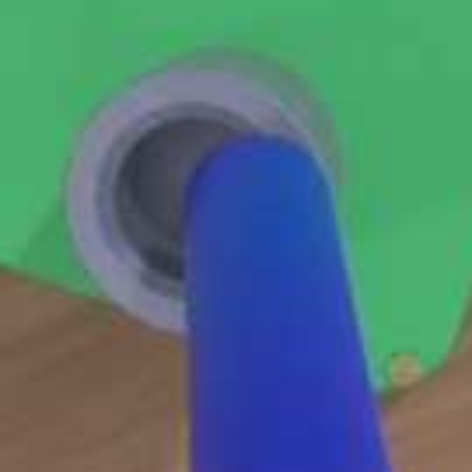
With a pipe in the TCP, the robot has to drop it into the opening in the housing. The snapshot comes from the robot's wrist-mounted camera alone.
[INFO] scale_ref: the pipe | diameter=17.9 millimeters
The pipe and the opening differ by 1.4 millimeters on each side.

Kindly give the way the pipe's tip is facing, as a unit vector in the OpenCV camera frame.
[-0.13, -0.49, 0.86]
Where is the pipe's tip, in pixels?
x=258, y=205
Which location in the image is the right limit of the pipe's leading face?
x=331, y=202
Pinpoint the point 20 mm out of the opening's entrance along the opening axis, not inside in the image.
x=172, y=229
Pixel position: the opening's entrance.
x=194, y=203
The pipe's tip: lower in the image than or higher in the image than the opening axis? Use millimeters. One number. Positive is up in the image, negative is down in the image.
0.6
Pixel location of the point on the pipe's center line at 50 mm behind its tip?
x=276, y=362
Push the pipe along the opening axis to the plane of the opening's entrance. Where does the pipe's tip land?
x=262, y=199
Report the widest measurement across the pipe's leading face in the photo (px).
147 px
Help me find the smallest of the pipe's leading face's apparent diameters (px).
141 px
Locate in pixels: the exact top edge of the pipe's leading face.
x=255, y=133
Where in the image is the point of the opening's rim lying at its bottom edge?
x=198, y=286
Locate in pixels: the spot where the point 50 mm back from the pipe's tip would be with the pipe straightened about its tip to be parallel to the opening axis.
x=210, y=279
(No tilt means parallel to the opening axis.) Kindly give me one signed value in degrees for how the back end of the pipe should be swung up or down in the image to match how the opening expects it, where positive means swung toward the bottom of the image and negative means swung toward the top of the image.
-10°
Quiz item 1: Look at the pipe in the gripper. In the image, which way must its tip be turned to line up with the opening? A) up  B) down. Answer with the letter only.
B
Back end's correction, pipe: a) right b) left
b
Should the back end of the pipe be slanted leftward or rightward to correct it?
It should be slanted leftward.
